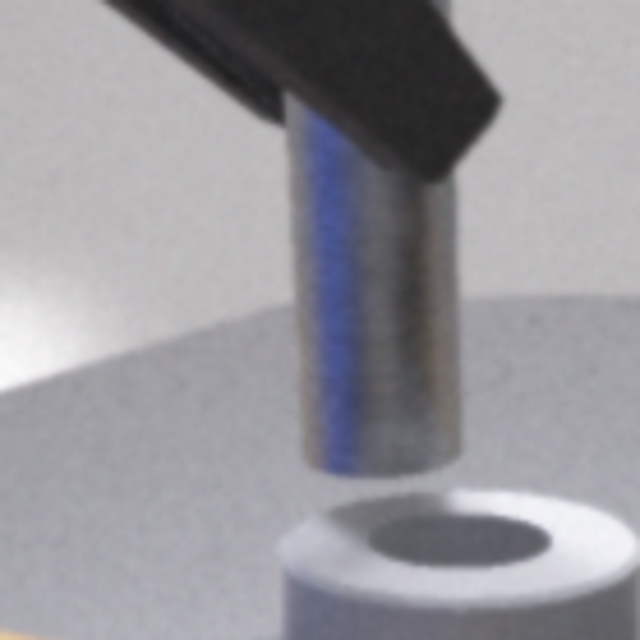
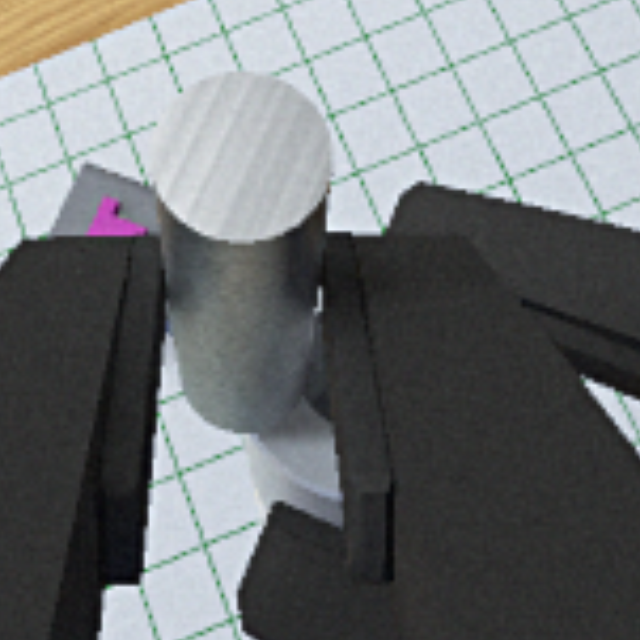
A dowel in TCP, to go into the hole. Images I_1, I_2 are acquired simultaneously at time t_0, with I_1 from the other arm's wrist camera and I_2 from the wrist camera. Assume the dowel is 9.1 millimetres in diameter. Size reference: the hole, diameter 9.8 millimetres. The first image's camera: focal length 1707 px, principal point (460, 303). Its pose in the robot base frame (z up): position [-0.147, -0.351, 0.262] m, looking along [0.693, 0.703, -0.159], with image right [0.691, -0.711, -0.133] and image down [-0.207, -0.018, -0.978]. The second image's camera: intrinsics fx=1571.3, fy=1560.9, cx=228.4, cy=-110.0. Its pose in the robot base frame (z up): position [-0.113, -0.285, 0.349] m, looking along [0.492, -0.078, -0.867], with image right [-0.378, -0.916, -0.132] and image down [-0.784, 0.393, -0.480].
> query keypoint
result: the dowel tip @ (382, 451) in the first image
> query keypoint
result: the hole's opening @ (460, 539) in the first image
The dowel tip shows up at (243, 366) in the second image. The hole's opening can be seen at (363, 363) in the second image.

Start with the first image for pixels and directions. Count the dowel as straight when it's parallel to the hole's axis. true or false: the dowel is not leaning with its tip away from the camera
false

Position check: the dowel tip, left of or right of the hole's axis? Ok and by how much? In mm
4.2 mm left

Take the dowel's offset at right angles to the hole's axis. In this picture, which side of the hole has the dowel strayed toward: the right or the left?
It has strayed toward the left.

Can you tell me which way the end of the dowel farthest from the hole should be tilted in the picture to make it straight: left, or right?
Right

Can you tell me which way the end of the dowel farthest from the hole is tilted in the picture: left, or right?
Left

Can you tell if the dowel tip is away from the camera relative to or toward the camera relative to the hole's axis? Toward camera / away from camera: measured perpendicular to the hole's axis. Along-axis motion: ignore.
away

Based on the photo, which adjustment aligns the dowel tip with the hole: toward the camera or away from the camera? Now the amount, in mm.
7.3 mm toward
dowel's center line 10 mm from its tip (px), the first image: (376, 278)
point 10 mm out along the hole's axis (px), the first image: (460, 351)
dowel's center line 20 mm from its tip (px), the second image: (242, 270)
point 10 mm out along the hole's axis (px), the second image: (363, 311)
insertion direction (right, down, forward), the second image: [0.07, 0.58, 0.81]
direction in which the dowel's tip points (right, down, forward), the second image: [0.01, 0.54, 0.84]
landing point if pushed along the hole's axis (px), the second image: (246, 380)
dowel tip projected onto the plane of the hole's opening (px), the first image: (383, 500)

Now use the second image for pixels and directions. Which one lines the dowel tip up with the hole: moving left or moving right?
right

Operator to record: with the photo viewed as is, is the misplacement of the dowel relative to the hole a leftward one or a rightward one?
Leftward
